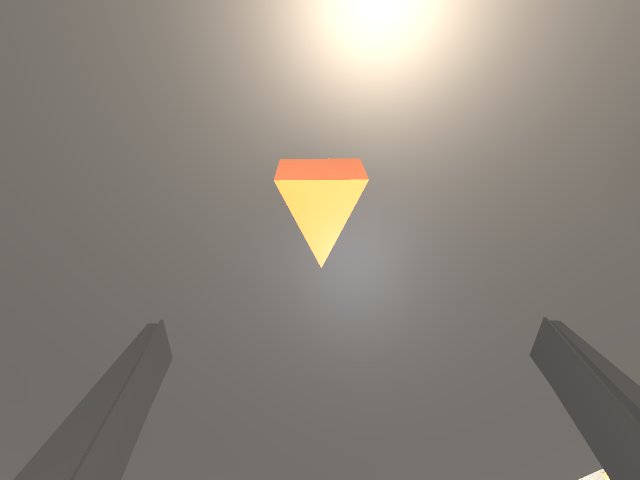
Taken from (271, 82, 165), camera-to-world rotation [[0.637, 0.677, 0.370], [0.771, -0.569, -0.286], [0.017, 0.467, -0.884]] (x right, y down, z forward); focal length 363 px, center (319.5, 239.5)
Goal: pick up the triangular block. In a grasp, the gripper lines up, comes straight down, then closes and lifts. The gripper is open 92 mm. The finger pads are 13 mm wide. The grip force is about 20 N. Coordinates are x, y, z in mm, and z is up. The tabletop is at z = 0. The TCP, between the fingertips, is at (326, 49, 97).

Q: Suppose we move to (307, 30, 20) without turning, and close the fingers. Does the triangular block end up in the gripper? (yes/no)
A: yes

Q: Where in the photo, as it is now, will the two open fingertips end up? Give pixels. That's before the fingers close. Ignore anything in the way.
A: (165, 207) and (380, 207)

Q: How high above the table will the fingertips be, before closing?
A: 20 mm

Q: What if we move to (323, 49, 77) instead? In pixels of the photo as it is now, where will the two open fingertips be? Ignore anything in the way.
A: (182, 284) and (495, 283)

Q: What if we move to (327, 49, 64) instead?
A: (205, 270) and (483, 268)
